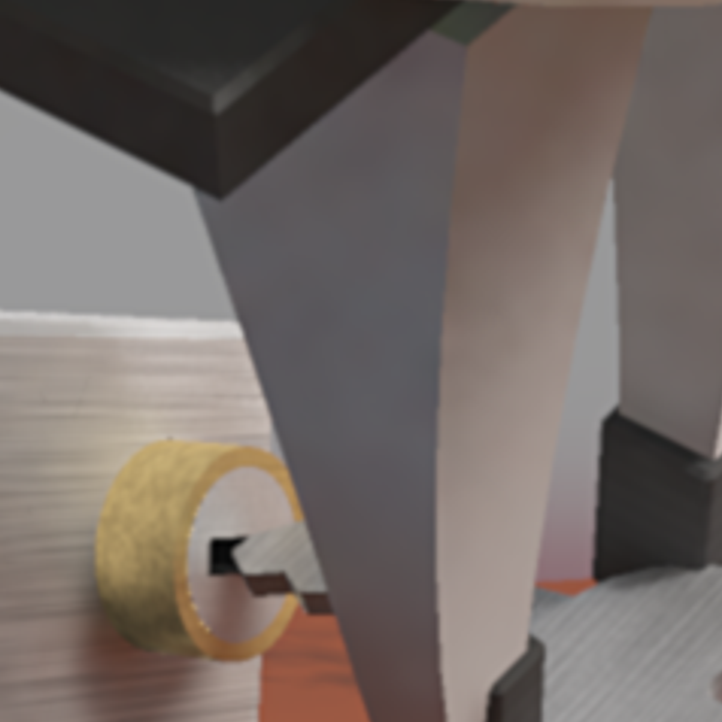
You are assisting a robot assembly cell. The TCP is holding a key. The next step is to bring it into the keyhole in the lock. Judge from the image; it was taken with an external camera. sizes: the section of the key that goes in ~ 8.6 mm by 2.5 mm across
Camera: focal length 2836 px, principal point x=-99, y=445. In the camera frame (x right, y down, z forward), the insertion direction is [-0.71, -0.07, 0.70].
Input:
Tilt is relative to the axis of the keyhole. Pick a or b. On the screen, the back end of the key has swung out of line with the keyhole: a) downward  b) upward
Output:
a

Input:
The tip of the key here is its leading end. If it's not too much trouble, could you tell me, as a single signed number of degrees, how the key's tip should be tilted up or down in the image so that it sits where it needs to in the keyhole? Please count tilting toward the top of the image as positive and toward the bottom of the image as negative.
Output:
-7°

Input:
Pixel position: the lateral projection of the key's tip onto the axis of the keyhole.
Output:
x=246, y=555

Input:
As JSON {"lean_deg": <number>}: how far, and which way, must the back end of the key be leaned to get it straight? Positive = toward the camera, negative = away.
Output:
{"lean_deg": -5}

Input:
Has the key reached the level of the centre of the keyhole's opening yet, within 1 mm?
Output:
Yes

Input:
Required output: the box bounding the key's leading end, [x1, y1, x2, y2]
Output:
[232, 534, 261, 576]

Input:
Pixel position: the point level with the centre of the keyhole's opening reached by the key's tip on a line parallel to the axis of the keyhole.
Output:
x=243, y=554

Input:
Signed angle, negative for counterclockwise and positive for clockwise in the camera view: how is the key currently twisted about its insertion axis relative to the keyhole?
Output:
-35°

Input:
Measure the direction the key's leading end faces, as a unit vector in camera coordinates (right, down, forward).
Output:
[-0.63, -0.19, 0.76]

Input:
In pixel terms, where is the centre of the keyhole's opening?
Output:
x=242, y=554

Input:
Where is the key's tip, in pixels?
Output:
x=247, y=555
